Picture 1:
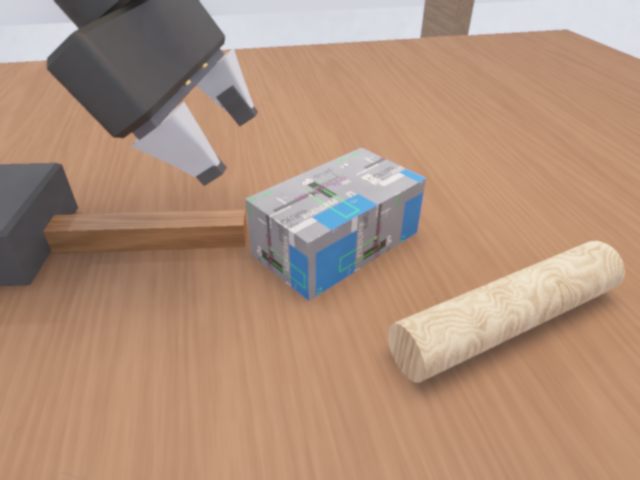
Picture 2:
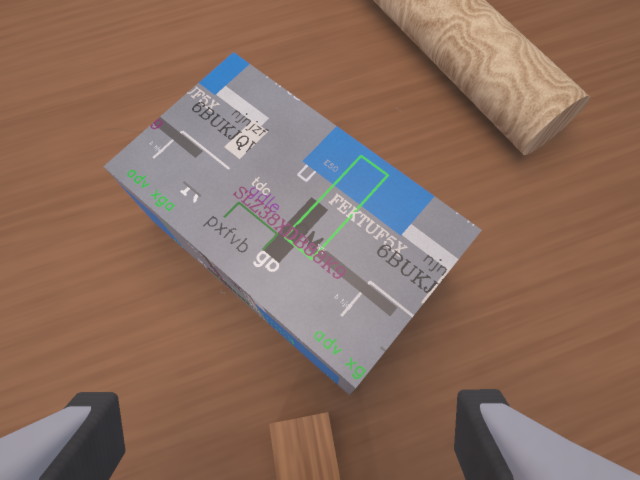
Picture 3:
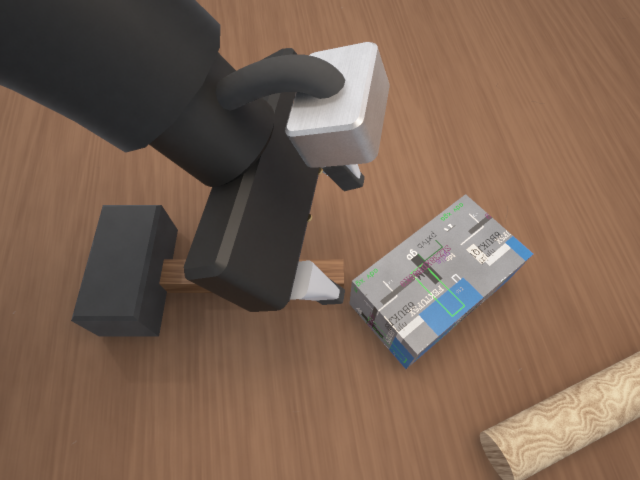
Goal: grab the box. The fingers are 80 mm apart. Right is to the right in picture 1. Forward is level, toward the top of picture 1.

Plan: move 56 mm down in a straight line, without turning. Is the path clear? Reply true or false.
true
